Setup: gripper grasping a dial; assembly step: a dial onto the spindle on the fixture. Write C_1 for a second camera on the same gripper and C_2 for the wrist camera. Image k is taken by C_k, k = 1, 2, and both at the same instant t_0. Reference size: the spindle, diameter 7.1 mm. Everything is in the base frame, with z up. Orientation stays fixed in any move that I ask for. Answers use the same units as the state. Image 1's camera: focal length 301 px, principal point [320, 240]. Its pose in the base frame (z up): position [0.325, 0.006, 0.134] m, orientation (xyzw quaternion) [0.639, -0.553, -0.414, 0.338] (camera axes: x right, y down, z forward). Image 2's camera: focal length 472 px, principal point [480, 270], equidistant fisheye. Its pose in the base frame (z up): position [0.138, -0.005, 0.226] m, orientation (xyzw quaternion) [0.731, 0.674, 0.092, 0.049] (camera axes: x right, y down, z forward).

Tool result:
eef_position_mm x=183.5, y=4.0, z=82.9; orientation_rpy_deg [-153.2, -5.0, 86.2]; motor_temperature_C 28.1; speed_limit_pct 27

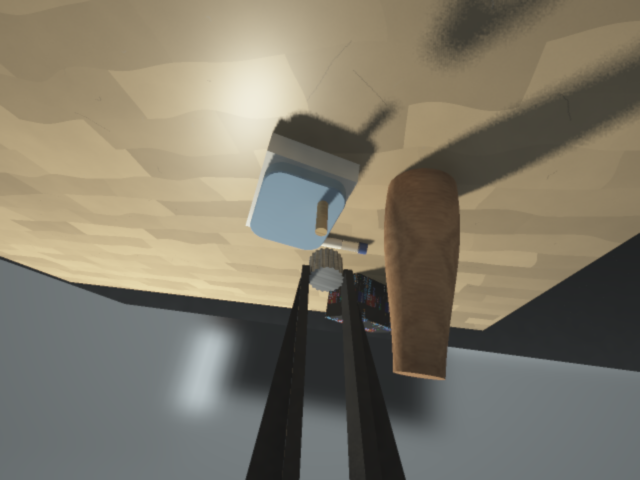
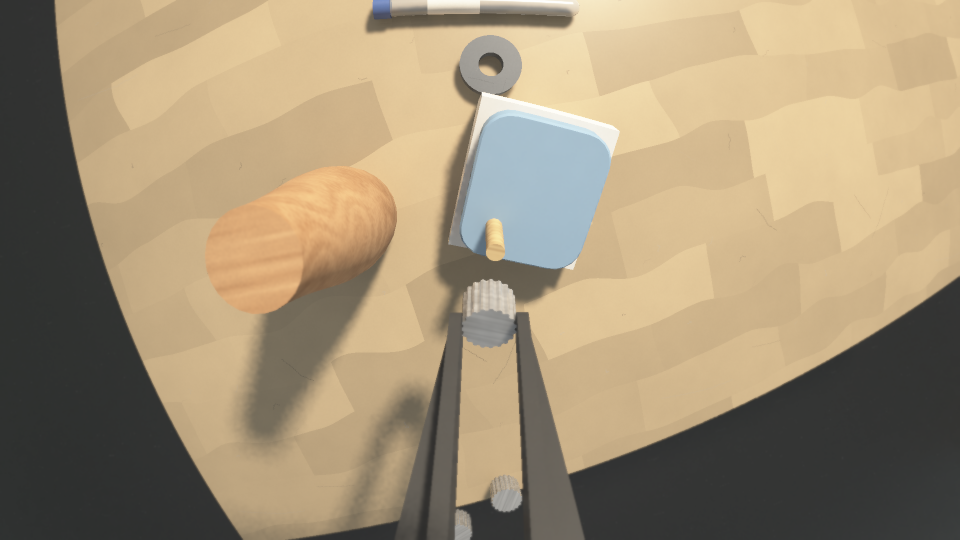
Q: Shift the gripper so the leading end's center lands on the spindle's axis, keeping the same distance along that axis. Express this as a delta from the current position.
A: x=-4.5, y=3.1, z=1.7
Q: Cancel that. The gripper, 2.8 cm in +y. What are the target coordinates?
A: x=183.5, y=32.0, z=82.9
